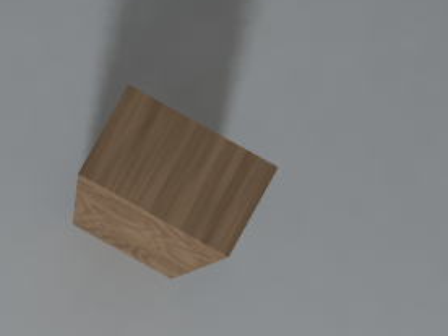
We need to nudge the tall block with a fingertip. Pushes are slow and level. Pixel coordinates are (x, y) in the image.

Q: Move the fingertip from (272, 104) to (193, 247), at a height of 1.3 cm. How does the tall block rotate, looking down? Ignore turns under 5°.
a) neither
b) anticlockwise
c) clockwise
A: c
